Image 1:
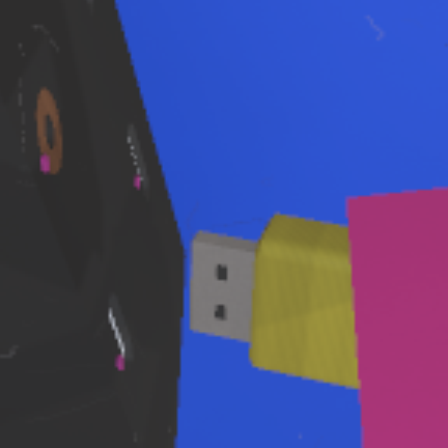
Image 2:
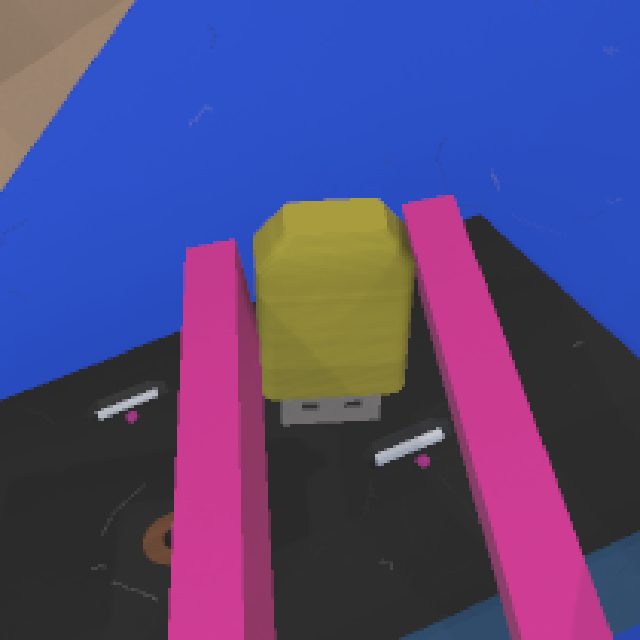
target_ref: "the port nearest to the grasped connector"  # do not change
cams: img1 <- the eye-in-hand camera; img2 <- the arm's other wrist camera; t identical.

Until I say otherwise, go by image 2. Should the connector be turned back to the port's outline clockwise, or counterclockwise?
counterclockwise
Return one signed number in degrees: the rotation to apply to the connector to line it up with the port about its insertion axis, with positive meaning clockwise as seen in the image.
-17
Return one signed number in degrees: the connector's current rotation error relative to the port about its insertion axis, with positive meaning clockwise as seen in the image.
17
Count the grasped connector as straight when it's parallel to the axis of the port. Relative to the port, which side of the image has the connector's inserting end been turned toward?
Left
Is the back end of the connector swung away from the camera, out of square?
No
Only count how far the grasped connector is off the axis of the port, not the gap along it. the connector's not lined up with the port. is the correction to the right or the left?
to the right
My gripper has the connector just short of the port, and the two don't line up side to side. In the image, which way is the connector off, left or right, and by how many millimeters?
Left, 10.4 mm
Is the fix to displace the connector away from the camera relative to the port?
Yes
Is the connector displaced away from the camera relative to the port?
No
